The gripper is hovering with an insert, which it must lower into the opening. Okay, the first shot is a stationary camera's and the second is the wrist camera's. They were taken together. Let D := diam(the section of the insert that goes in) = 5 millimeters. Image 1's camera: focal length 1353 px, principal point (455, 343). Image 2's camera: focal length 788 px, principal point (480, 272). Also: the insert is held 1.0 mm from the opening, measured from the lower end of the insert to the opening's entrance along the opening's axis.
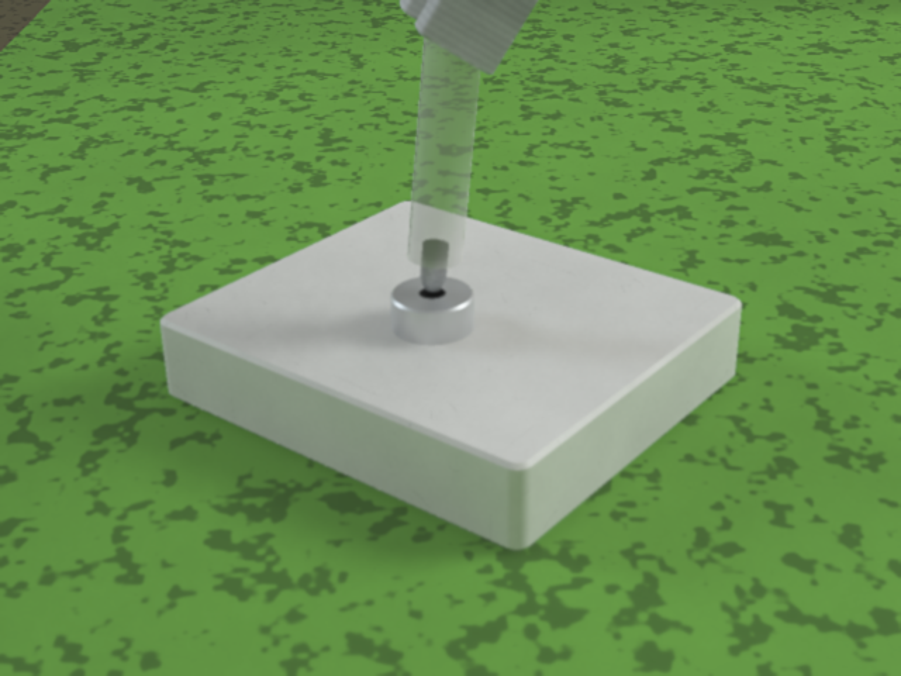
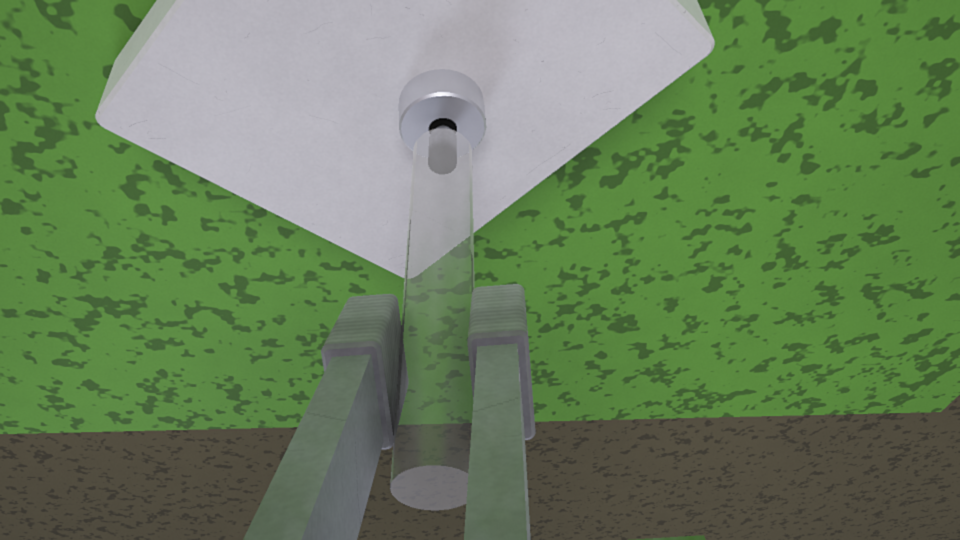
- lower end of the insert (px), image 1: (432, 288)
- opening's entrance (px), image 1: (432, 292)
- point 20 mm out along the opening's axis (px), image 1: (430, 195)
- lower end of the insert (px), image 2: (443, 132)
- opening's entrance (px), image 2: (442, 129)
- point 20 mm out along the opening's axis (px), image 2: (447, 208)
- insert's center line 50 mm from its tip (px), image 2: (437, 344)
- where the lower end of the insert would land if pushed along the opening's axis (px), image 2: (442, 129)
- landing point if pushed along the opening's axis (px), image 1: (432, 292)
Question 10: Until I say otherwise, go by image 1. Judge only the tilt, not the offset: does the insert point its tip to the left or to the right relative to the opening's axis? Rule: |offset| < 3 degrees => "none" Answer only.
left
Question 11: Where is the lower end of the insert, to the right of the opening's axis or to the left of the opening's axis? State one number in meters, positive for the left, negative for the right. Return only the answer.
0.0000
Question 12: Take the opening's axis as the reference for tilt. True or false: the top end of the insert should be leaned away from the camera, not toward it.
False
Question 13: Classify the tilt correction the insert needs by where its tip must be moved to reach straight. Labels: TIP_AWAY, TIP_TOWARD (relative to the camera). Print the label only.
TIP_AWAY
